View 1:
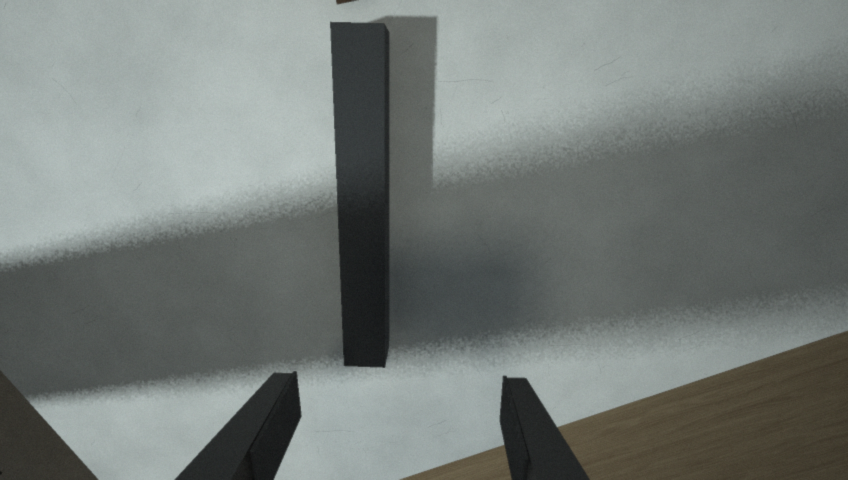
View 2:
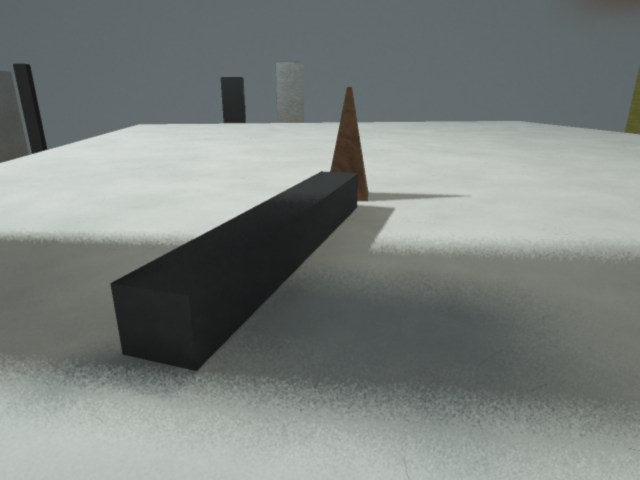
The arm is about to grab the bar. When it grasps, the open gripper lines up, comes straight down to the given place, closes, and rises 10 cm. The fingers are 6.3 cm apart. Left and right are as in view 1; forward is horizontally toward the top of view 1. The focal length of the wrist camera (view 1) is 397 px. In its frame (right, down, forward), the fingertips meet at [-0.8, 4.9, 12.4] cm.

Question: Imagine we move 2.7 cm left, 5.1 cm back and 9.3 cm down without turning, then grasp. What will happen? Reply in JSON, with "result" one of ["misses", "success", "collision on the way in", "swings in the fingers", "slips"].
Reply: {"result": "success"}

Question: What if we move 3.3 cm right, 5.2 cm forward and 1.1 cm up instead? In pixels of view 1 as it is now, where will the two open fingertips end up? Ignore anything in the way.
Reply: [398, 251] and [659, 254]

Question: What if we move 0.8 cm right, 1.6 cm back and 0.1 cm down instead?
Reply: [330, 432] and [523, 437]

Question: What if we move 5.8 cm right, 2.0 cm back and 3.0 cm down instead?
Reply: [474, 385] and [634, 389]
